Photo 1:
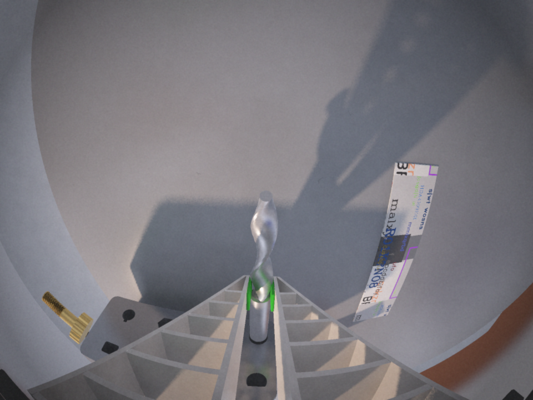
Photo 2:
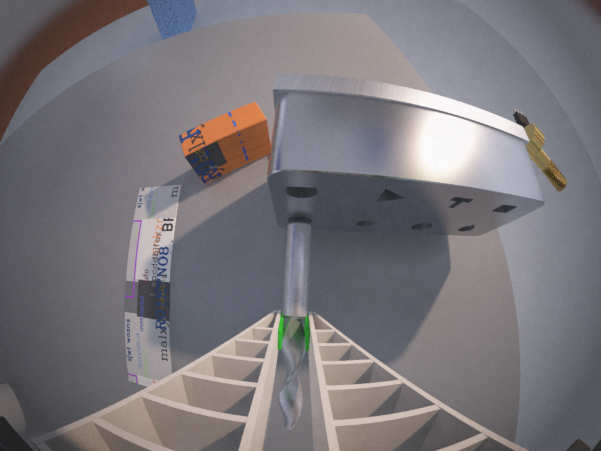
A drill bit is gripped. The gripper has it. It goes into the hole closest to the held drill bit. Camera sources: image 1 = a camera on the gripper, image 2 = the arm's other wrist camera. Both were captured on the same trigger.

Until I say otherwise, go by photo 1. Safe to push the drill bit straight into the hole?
Yes. It's lined up and straight, so push it straight in.
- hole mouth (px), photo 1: (258, 336)
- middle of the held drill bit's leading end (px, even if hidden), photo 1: (258, 335)
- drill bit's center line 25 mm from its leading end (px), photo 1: (259, 315)
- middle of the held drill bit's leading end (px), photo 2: (299, 224)
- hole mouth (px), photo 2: (299, 220)
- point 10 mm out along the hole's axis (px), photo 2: (298, 239)
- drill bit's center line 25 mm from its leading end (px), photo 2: (297, 273)
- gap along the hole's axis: 2.0 mm
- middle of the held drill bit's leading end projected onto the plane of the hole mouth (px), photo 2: (299, 220)
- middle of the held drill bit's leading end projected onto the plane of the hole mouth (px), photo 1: (258, 336)
